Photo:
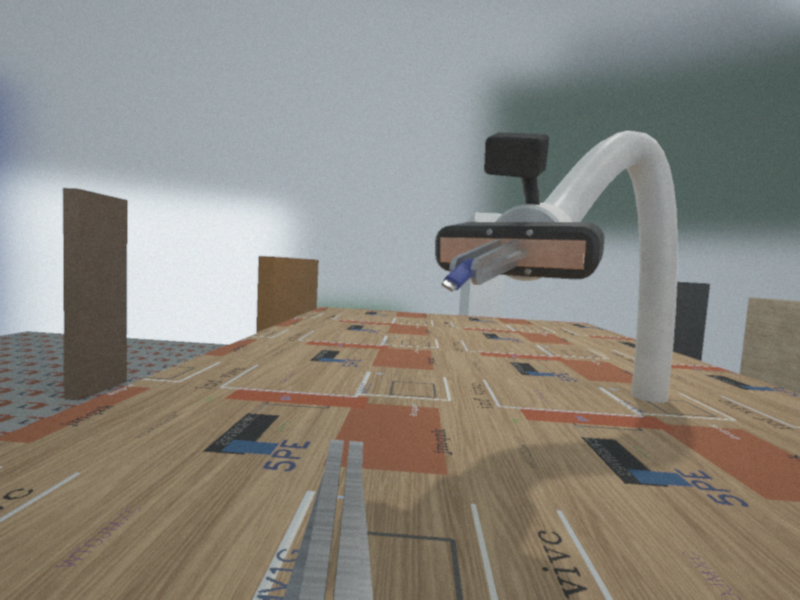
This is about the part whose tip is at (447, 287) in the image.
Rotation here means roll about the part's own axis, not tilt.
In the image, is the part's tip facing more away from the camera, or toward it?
toward

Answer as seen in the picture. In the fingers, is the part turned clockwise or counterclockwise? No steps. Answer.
clockwise

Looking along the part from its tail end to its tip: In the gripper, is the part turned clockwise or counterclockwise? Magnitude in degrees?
counterclockwise, 29°

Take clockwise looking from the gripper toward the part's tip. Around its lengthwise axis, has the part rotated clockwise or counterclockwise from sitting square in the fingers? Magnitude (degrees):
counterclockwise, 29°

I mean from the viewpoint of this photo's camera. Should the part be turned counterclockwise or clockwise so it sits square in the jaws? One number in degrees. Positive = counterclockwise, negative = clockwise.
29
